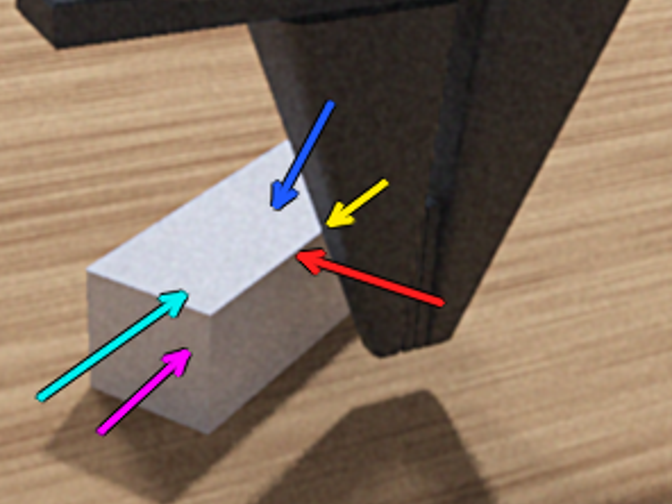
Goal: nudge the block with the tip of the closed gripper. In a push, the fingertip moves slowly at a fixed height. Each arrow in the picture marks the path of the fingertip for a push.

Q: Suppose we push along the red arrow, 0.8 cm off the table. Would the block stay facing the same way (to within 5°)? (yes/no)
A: no
